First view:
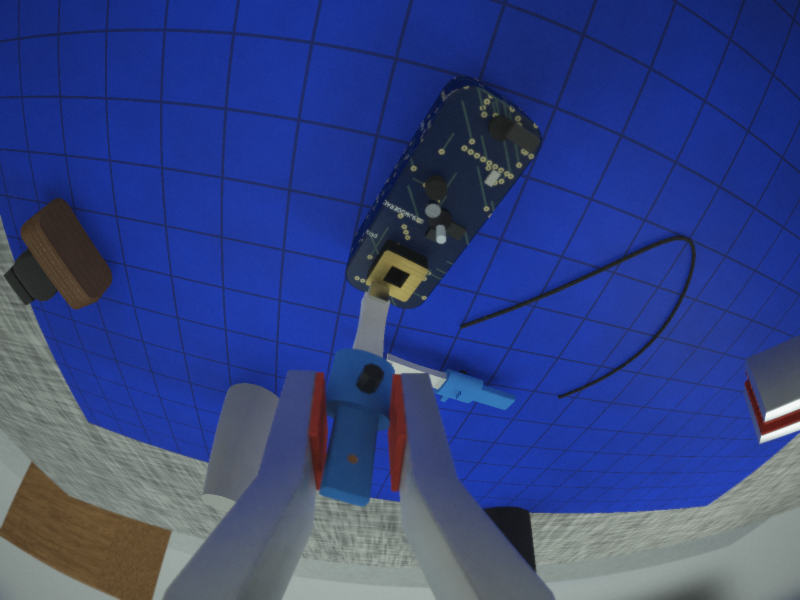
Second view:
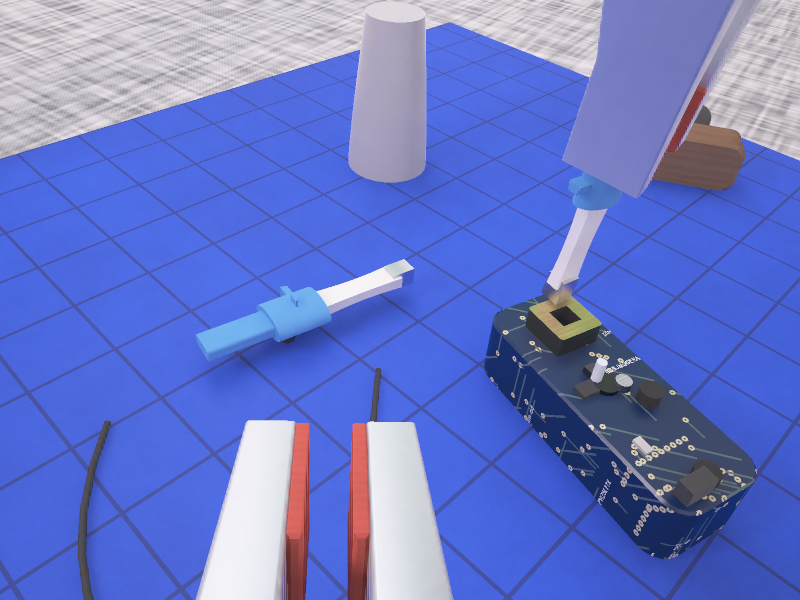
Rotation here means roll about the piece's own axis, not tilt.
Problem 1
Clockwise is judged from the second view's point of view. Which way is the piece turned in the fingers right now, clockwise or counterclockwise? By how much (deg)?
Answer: Clockwise, 19°

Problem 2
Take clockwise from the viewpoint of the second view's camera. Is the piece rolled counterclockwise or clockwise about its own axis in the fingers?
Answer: Clockwise

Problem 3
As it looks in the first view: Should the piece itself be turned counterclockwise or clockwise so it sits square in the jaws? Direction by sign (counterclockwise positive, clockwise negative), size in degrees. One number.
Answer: 19

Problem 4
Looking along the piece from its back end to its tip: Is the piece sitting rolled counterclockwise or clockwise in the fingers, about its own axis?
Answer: Clockwise
